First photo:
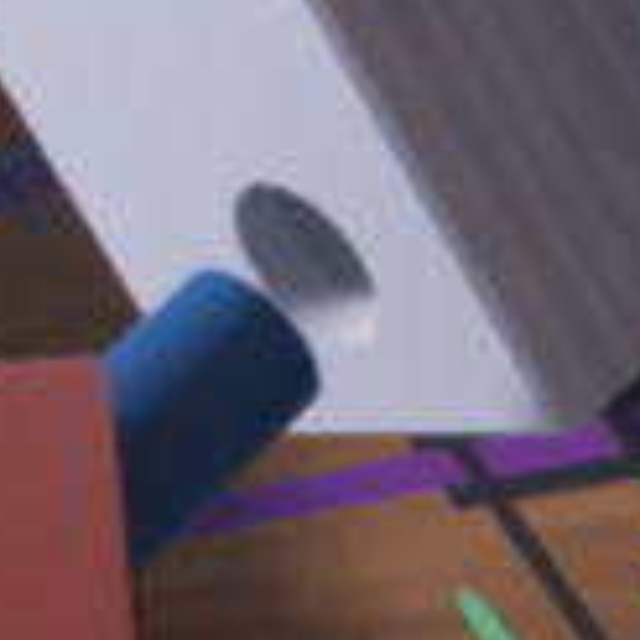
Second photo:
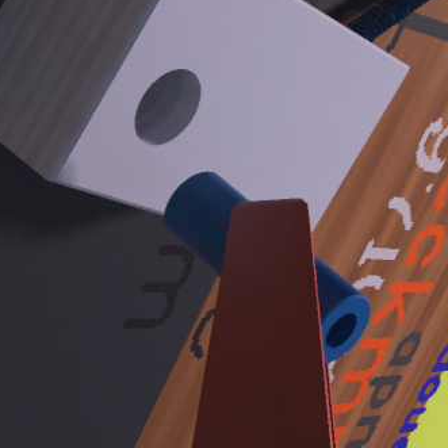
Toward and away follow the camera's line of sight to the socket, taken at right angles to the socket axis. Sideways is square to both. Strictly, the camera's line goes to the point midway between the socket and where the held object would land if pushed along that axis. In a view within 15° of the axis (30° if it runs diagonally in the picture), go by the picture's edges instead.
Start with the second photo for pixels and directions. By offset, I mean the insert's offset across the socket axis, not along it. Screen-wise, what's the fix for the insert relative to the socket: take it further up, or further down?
Take it further up on the screen.
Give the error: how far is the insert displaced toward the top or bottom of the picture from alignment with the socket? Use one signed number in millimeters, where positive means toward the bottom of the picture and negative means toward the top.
+6 mm
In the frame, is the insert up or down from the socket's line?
It's down from the line in the frame.
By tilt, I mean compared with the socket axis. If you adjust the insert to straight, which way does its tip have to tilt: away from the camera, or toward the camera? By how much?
Toward the camera, 2 degrees
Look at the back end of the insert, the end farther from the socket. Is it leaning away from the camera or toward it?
Toward it
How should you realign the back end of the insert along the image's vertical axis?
Tilt it up
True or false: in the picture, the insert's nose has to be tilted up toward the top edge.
False
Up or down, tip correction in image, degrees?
Down 3°
